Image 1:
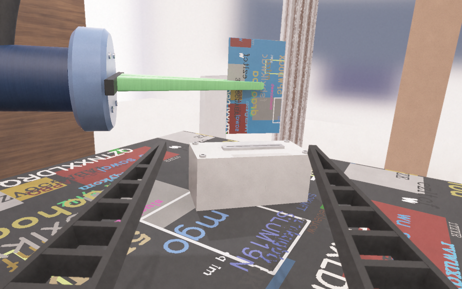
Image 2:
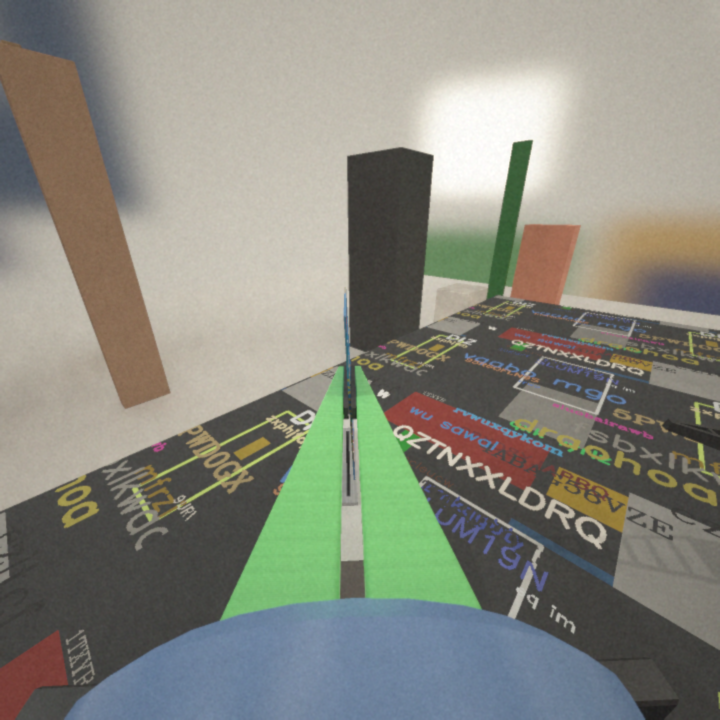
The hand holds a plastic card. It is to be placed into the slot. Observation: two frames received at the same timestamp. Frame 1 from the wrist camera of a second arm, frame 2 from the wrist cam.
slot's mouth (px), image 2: (348, 459)
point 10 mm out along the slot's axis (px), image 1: (254, 136)
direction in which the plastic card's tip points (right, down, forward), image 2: [0.04, 0.91, 0.42]
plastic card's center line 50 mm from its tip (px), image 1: (255, 80)
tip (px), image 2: (353, 444)

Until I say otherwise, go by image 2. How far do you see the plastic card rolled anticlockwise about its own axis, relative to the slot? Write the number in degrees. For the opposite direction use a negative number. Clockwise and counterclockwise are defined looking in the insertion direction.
0

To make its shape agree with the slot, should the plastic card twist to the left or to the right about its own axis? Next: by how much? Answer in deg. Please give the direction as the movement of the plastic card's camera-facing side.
0 degrees
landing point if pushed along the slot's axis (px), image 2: (353, 462)
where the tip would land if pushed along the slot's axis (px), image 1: (252, 146)
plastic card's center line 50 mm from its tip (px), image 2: (349, 368)

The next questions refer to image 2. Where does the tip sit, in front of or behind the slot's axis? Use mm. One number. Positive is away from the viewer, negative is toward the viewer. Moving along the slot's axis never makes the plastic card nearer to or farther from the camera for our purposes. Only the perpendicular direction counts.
-2.7
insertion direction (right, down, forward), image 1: [-0.05, 0.96, 0.26]
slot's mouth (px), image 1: (253, 145)
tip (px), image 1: (252, 133)

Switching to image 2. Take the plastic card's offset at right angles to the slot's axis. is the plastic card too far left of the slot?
no

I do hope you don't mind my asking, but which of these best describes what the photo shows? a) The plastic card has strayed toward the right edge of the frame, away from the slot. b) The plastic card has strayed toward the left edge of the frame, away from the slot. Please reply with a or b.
a

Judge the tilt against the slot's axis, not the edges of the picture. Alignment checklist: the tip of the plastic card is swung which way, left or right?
right
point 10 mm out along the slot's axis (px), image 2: (347, 446)
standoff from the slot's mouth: 13.4 mm

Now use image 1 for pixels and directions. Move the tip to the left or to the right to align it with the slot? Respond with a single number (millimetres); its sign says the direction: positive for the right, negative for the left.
1.4
